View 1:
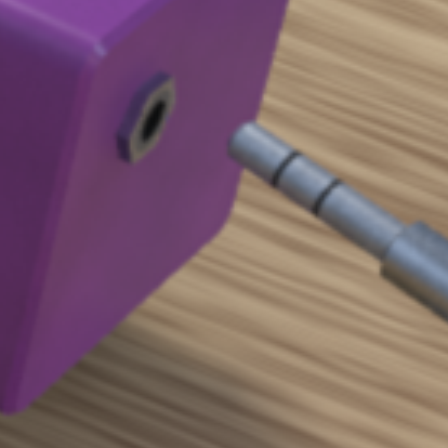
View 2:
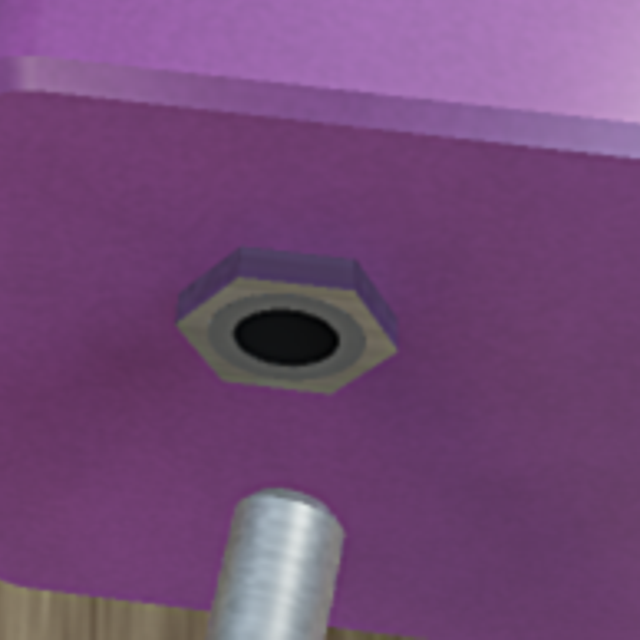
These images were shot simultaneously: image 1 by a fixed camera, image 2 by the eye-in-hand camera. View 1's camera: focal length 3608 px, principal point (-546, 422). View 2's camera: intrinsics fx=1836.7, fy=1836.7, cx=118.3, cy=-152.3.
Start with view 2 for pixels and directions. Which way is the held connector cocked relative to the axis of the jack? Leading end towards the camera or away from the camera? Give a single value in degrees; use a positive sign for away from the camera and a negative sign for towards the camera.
-5
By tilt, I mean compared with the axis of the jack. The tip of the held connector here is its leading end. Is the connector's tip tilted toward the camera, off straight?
Yes.
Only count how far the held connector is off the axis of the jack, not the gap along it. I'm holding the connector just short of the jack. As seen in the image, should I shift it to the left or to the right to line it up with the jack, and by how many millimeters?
To the left, 1 mm
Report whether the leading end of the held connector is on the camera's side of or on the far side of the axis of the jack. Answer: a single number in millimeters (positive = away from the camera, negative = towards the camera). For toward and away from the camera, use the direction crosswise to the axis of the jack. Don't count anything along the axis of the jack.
-3
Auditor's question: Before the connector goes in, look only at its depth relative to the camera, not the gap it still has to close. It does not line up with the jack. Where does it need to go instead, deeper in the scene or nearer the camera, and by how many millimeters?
Deeper in the scene, 3 mm
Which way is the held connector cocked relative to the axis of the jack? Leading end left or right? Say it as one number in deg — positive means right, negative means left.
9
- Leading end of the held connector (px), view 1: (237, 136)
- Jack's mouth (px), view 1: (152, 120)
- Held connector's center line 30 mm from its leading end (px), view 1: (402, 249)
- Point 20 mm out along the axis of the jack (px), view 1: (273, 176)
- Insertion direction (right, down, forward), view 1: [-0.79, -0.44, 0.43]
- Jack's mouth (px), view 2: (286, 337)
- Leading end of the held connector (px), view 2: (292, 506)
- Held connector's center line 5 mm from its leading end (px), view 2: (274, 592)
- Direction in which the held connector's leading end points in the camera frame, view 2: [0.26, -0.73, 0.64]
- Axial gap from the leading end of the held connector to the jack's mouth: 13 mm
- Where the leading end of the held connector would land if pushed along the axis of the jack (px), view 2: (301, 310)
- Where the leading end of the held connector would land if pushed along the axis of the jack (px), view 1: (159, 100)
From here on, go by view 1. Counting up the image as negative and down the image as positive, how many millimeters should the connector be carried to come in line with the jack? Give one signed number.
+3 mm
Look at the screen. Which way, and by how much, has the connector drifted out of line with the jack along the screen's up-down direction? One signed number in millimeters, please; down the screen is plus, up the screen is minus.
-3 mm
